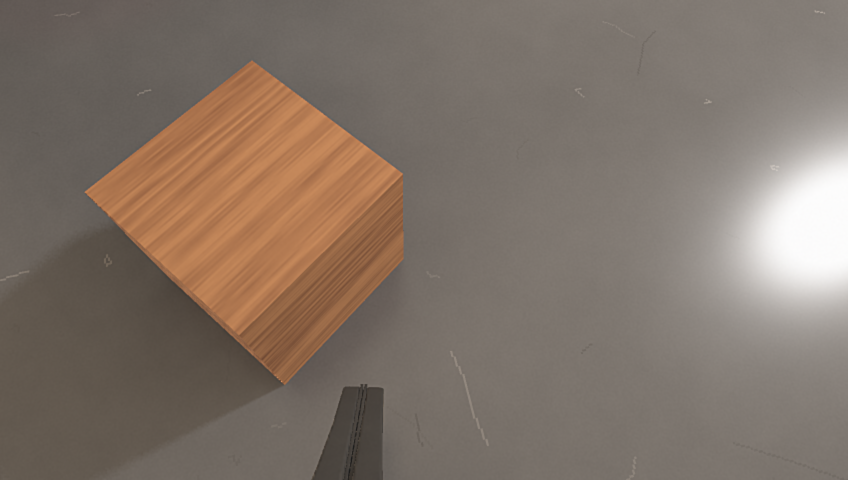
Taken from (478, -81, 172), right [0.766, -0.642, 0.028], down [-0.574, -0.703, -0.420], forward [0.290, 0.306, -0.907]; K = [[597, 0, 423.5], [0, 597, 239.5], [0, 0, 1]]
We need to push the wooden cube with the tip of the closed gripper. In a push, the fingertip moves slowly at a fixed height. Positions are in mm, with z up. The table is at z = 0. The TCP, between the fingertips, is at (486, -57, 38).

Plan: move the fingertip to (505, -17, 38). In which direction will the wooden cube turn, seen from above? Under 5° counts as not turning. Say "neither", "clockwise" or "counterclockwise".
counterclockwise

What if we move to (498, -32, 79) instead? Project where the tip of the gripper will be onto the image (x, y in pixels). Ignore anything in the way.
(318, 200)
